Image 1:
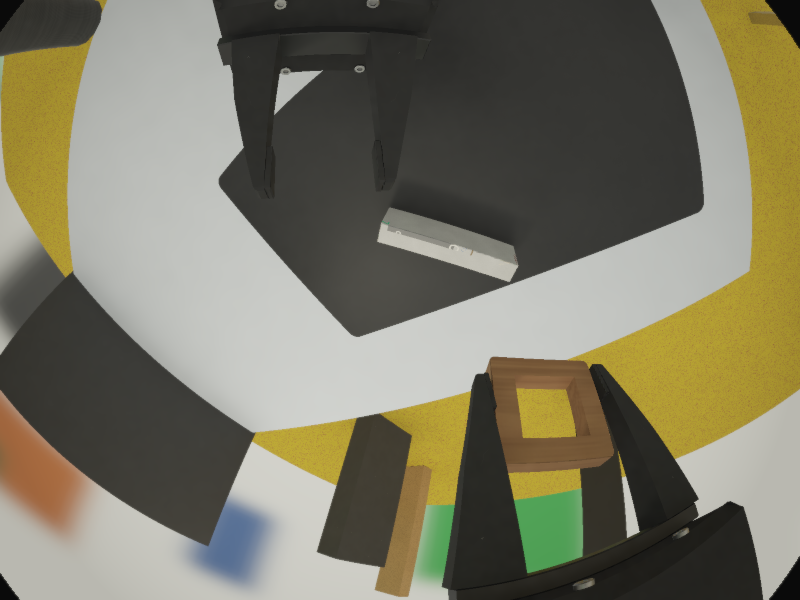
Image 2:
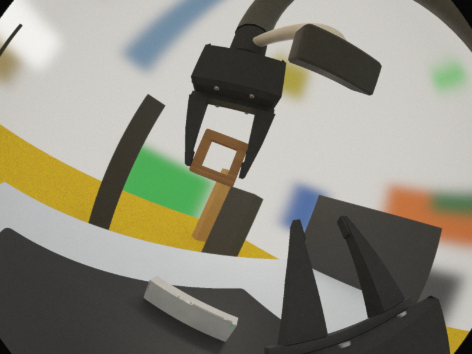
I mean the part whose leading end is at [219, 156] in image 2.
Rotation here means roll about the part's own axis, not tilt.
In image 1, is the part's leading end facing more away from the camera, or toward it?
toward
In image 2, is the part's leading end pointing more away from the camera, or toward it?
toward
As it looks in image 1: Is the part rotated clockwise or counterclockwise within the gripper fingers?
clockwise
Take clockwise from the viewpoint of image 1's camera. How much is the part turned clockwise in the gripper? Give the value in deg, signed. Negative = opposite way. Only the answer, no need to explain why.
8
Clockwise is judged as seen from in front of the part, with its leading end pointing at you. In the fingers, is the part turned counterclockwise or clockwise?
clockwise
